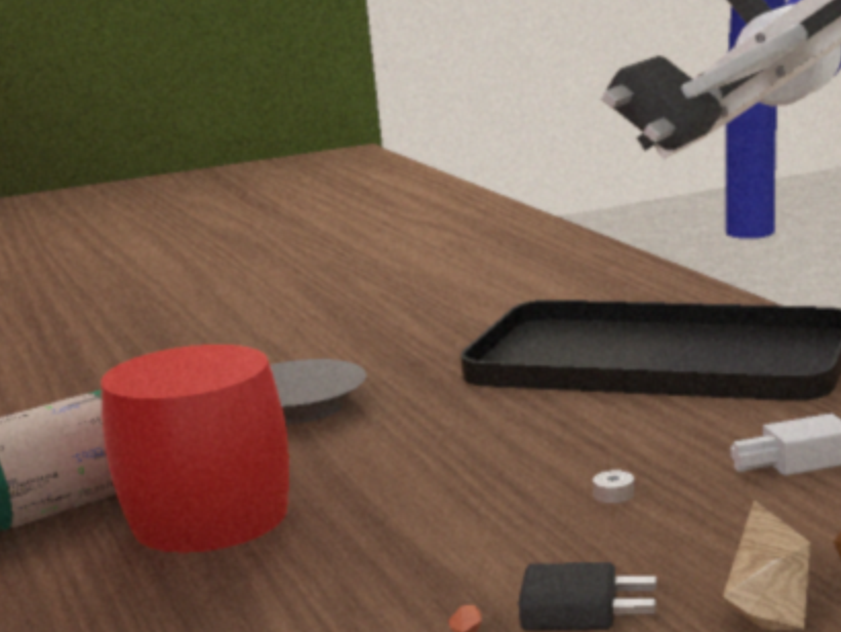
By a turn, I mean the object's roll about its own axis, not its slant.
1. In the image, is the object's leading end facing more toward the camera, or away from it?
toward
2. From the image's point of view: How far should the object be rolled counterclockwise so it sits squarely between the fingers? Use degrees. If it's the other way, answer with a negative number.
-21
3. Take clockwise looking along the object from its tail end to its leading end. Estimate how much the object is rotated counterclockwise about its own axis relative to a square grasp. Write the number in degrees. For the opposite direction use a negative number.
-21
